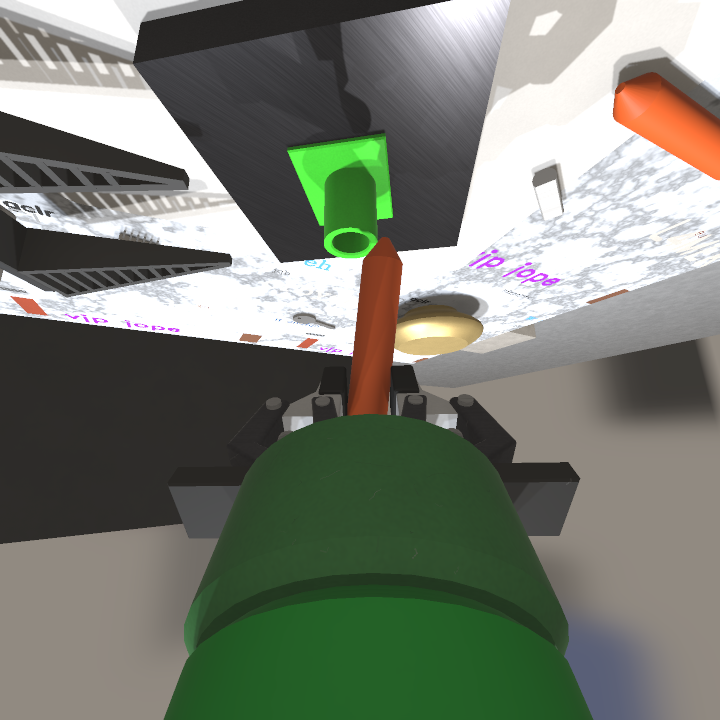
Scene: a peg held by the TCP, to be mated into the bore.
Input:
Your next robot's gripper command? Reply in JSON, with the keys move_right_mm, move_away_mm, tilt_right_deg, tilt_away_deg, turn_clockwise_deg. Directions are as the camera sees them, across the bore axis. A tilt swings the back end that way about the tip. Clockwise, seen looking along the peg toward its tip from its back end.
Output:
{"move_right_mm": -13.8, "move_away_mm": 11.0, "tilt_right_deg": 7, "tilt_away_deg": -13, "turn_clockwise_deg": 0}

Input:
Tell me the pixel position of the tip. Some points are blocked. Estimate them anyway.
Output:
(385, 238)

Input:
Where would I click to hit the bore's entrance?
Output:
(350, 244)

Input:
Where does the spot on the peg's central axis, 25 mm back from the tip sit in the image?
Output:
(378, 303)

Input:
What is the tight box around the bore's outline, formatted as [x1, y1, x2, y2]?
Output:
[332, 233, 369, 254]

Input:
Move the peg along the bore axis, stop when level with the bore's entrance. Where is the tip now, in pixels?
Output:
(384, 227)

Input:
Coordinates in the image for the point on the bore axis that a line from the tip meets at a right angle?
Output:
(350, 255)

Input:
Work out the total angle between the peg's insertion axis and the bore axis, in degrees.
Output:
15
